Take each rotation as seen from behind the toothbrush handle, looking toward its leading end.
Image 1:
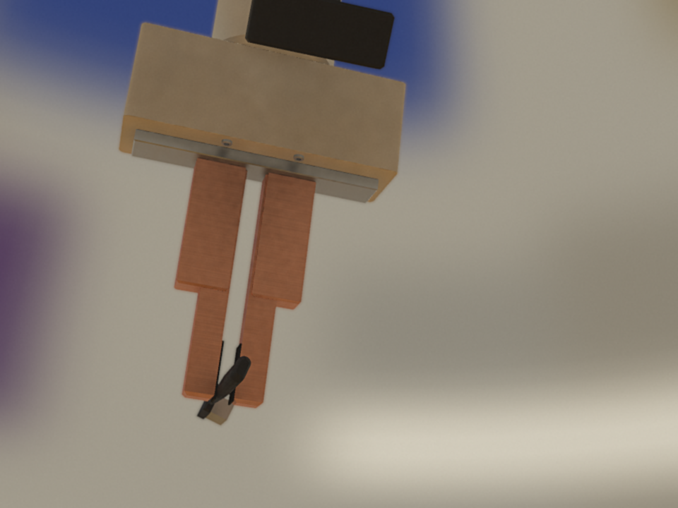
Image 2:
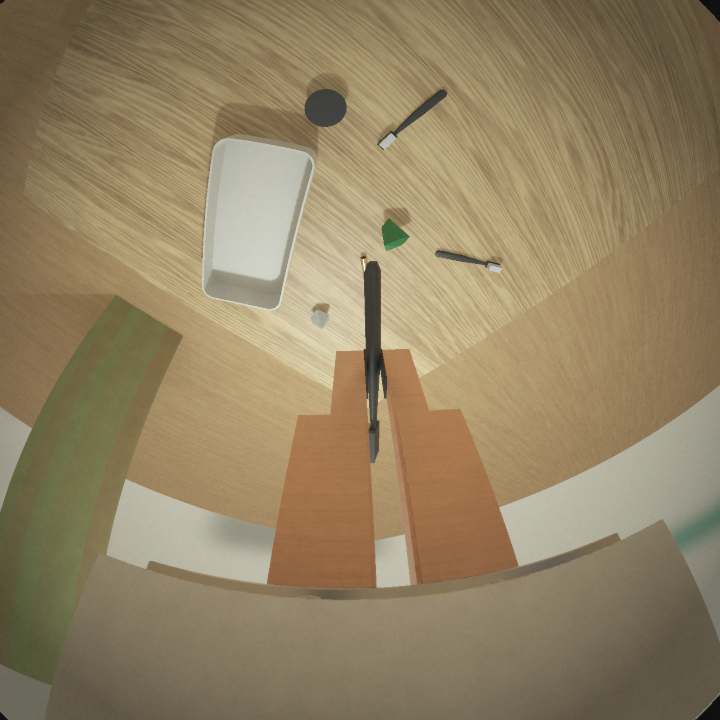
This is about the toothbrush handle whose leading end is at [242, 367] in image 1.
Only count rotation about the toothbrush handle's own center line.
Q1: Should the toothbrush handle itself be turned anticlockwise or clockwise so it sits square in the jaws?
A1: clockwise
